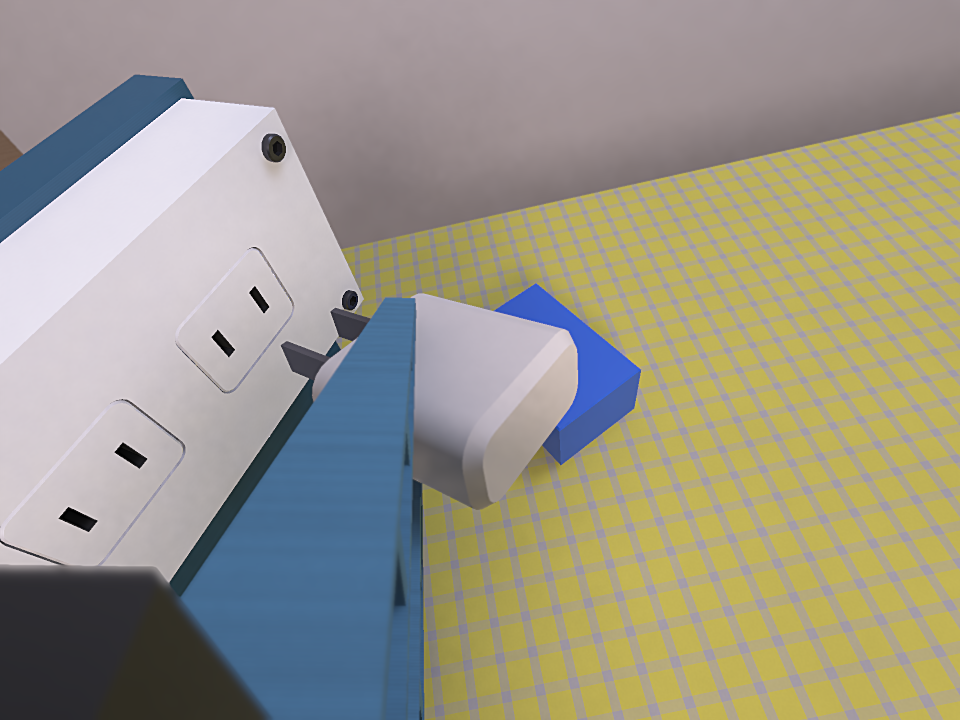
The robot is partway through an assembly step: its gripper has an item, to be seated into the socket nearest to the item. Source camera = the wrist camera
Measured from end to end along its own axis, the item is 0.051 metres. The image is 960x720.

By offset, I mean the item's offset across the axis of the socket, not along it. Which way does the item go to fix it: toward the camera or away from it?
Away from the camera, 1.5 mm.
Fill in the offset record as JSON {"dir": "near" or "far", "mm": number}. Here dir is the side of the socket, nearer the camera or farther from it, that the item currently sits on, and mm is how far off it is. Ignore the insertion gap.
{"dir": "near", "mm": 1.5}
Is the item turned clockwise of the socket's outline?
Yes.
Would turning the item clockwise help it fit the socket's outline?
No.
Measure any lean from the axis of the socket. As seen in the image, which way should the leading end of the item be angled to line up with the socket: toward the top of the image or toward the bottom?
bottom
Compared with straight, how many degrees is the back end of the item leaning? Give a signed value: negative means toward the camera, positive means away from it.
-11.4°
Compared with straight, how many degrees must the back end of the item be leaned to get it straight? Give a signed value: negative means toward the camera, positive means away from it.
+11.4°
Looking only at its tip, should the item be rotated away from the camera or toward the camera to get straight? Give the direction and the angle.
Toward the camera, 11.4°
